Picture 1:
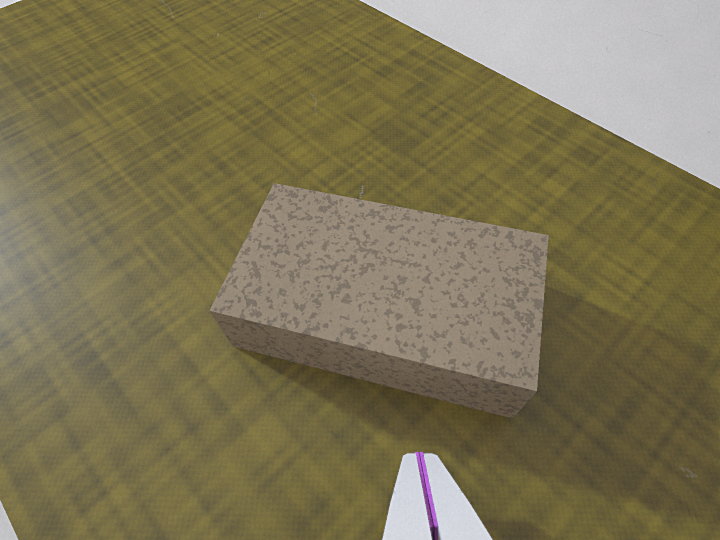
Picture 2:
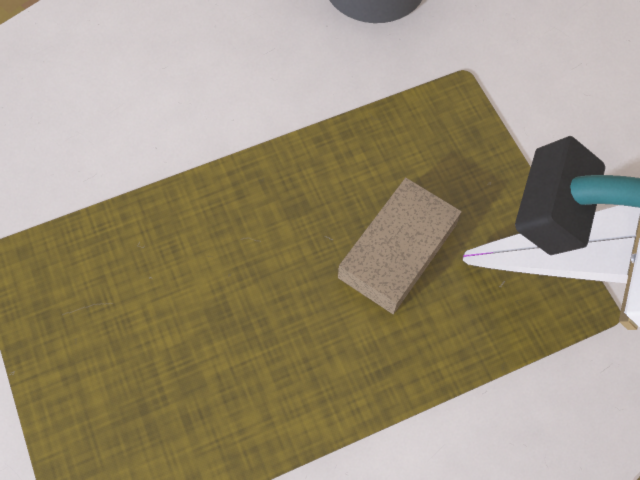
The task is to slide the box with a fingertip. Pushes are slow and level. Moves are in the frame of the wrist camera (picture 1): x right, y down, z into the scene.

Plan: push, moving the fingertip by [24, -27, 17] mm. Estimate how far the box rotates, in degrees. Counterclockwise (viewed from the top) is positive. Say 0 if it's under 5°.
23
